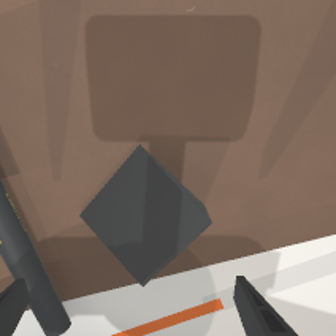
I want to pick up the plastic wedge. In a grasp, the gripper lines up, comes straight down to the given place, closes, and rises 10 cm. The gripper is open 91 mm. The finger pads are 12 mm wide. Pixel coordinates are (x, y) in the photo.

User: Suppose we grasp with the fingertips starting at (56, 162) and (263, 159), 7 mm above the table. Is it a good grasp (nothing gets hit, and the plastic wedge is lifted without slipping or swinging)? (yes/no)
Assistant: no
